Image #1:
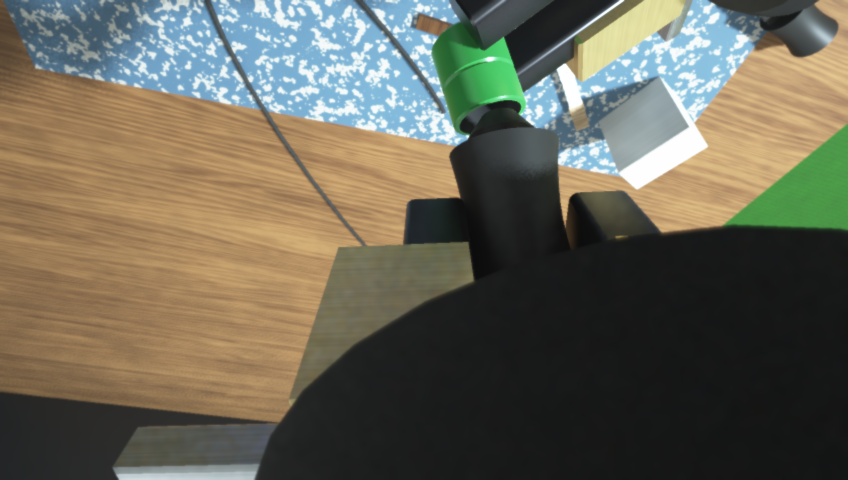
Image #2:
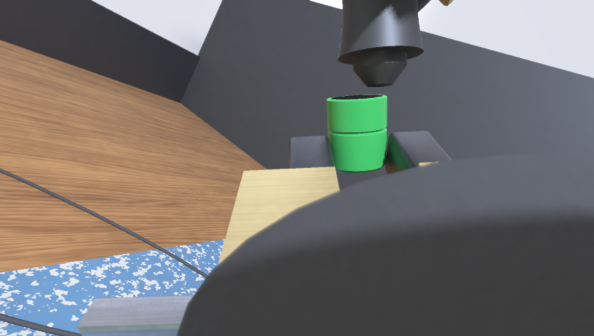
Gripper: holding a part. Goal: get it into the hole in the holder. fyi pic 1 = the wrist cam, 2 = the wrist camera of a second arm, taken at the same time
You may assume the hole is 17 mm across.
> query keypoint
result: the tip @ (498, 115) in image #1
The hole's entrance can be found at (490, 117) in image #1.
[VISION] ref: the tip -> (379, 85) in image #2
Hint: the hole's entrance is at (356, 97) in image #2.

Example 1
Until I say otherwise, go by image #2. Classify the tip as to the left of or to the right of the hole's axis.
Right
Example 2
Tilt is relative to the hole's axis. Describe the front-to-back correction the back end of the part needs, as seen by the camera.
Leaning toward the camera
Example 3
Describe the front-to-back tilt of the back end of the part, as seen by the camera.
Leaning away from the camera
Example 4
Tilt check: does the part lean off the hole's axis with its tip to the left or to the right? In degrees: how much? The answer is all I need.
1° right
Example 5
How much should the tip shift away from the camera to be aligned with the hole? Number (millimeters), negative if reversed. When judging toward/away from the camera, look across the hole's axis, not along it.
0.9
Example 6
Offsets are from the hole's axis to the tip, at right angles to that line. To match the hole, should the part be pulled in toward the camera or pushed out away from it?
Pushed out
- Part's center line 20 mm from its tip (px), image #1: (509, 193)
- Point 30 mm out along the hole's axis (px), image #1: (524, 224)
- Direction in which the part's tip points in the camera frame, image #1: [-0.10, -0.98, 0.17]
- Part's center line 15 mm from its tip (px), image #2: (379, 37)
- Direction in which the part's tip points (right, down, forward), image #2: [0.04, 0.99, 0.12]
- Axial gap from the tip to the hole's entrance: 3.4 mm
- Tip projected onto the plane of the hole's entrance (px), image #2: (379, 96)
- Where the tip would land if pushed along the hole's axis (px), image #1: (494, 103)
